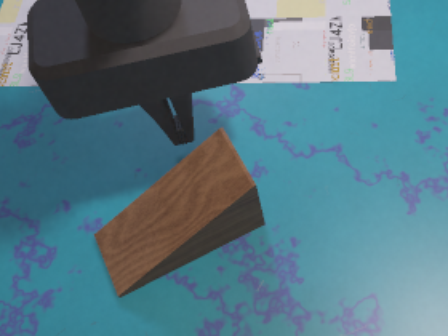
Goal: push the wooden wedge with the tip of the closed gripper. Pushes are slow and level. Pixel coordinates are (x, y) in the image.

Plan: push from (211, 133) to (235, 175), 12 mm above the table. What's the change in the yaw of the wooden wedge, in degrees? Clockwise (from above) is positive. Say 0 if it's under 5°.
19
